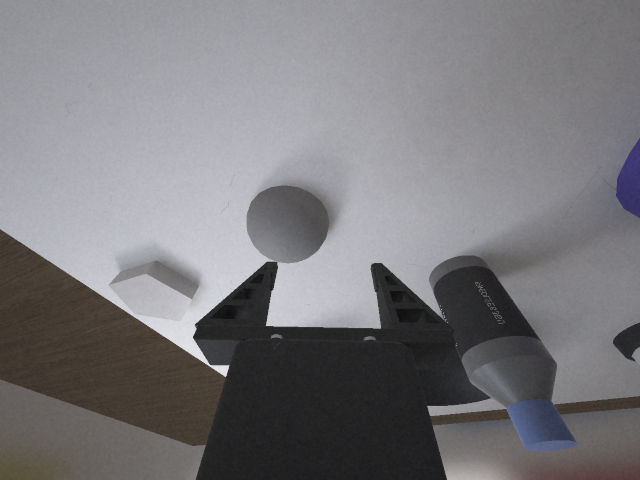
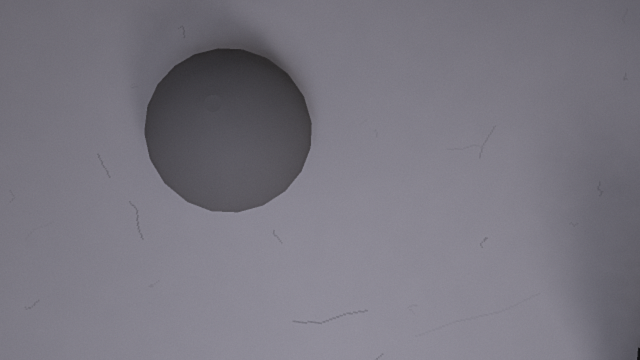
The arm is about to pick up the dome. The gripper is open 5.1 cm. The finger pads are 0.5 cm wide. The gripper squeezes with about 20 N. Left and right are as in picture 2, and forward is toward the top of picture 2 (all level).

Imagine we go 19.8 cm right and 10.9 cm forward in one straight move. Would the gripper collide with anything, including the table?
Yes.
